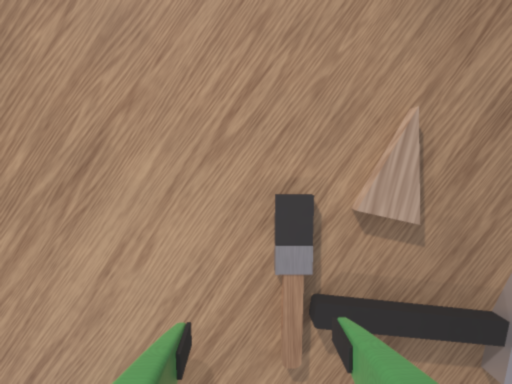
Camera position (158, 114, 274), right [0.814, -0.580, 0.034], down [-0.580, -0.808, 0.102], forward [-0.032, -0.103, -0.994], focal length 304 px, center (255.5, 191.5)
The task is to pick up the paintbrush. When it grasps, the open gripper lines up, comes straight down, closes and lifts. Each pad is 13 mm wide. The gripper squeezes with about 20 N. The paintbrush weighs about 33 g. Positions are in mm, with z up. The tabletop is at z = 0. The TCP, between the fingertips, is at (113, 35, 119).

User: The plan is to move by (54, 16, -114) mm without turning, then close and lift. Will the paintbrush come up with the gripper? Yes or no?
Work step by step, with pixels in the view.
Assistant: Open fingertips: (252, 213) and (335, 212)
Their height above the table: 5 mm
Way in: clear.
The fingers overlap it by 7 mm from their tips.
Width at the pads: 33 mm
Once gripped, the pads press on it head-on.
Weight: about 33 g
Center of mass: (292, 271), 54 mm horizontally from the middle of where it's gripped
The pads can hold that.
Answer: Yes

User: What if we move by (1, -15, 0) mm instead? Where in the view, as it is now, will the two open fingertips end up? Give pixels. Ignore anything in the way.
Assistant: (211, 353) and (349, 348)

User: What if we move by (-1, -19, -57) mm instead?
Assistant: (220, 309) and (322, 306)

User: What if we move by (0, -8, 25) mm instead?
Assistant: (192, 378) and (356, 371)

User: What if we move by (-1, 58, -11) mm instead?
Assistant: (130, 242) and (267, 239)

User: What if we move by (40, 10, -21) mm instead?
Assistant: (242, 263) and (367, 260)

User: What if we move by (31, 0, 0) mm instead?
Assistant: (238, 300) and (378, 296)

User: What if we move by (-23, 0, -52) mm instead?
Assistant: (178, 309) and (284, 306)
